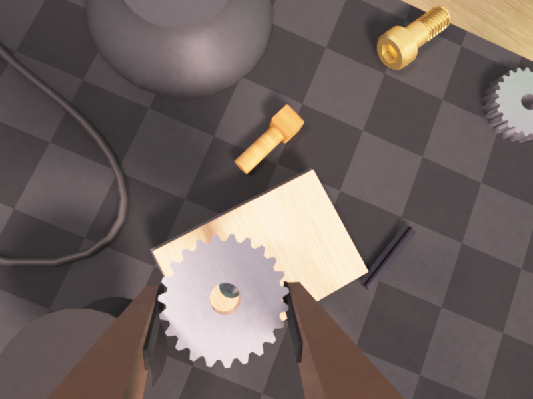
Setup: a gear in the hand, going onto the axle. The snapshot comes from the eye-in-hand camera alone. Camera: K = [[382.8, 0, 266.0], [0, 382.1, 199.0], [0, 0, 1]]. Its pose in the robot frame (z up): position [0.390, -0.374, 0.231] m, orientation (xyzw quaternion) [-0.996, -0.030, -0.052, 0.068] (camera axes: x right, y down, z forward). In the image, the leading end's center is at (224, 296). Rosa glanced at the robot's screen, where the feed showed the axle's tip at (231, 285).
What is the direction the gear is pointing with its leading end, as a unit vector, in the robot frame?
[-0.03, -0.05, -1.00]
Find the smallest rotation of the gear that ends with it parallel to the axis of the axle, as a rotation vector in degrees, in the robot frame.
[3, -2, 0]
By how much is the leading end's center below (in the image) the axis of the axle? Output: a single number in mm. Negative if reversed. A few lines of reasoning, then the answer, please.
Leading end at (224, 296), axle at (231, 285)
Gap along the axis ≈ 7.1 mm
Pushed straight on, it lands at (224, 294)
Its miss has a component of 8.7 px toward the bottom of the picture
Scale that way ≈ 2.47 px/mm
Offset = 8.7 / 2.47 = 3.5 mm
So: 3.5
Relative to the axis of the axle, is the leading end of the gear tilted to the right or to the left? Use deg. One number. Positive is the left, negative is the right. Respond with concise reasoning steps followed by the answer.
Leading end at (224, 296)
10 mm back along its center line: (225, 298)
If it were straight, that would be at (224, 299)
The difference has a component of 0.9 px to the right
At about 2.73 px/mm, that's 0.9 / 2.73 = 0.3 mm
Its tail end leans asin(0.3 / 10) = 2° that way, so its leading end points to the left
So: 2
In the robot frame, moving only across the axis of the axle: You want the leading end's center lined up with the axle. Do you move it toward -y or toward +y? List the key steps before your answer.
Move to the right ≈ 3.0 mm, along [1.00, 0.05, 0.00]
Move toward the bottom of the picture ≈ -3.5 mm, along [0.05, -1.00, 0.00]
y: 3.0 × 0.05 + -3.5 × -1.0 = 3.6 mm
So: +y
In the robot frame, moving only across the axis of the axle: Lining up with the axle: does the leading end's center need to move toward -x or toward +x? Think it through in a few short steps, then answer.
Move to the right ≈ 3.0 mm, along [1.00, 0.05, 0.00]
Move toward the bottom of the picture ≈ -3.5 mm, along [0.05, -1.00, 0.00]
x: 3.0 × 1.0 + -3.5 × 0.05 = 2.8 mm
So: +x
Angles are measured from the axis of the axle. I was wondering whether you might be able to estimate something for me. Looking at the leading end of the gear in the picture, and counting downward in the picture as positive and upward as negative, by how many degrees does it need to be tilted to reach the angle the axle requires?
-3°
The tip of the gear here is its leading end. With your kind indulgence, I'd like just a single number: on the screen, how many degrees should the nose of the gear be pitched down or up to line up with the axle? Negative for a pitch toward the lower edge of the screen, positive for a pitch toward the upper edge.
+3°
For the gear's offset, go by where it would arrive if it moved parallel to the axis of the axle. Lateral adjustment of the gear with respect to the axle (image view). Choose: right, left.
Right
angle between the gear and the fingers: 33°
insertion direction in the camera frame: [-0.11, 0.13, 0.99]
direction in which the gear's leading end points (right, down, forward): [-0.14, 0.18, 0.97]
